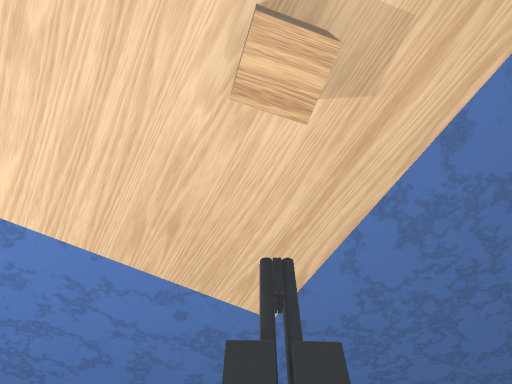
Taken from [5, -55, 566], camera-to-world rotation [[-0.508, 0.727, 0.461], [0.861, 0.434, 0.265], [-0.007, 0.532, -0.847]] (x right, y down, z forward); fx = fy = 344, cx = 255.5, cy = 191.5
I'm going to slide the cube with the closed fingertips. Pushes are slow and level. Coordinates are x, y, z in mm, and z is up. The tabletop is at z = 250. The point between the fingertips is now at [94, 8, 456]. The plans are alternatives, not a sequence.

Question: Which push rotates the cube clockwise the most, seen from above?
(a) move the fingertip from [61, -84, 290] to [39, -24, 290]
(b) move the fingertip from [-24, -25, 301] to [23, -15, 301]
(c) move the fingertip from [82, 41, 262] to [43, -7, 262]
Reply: (a)

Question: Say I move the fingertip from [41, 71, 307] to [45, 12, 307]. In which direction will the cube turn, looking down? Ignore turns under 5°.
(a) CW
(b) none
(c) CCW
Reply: b

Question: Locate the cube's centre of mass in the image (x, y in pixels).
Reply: [281, 63]

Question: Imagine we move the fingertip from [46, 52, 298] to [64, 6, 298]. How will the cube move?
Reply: It slides, and turns clockwise by about 25° (seen from above).

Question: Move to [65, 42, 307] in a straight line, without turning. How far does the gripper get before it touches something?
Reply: All the way

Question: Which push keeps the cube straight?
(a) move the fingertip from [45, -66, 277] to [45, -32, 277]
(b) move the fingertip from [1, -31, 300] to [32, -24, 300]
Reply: (a)
